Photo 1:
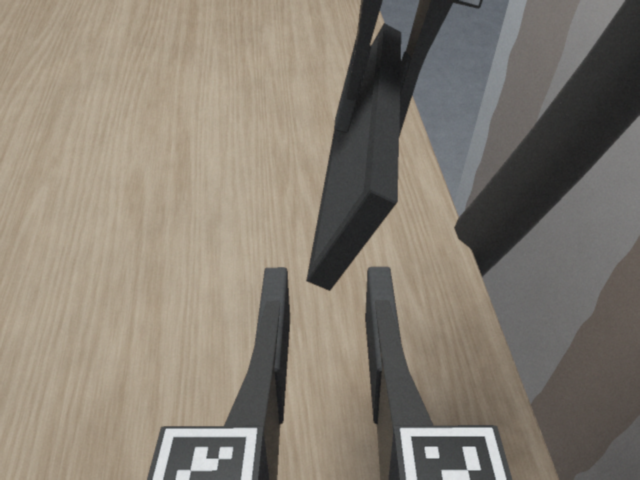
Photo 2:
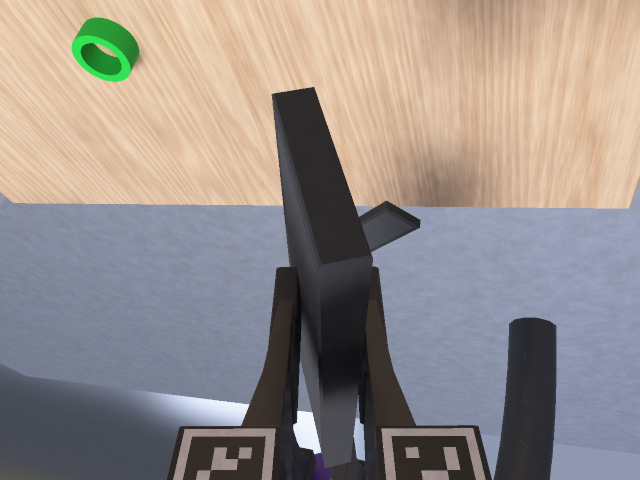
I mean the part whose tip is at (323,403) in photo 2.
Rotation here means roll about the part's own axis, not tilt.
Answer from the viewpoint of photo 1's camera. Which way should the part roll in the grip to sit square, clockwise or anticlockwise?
Anticlockwise
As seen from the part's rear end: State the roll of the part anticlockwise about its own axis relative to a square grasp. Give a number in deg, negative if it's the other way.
13.1
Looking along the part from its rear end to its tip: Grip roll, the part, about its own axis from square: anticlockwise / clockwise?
Anticlockwise
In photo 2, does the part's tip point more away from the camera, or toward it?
Away
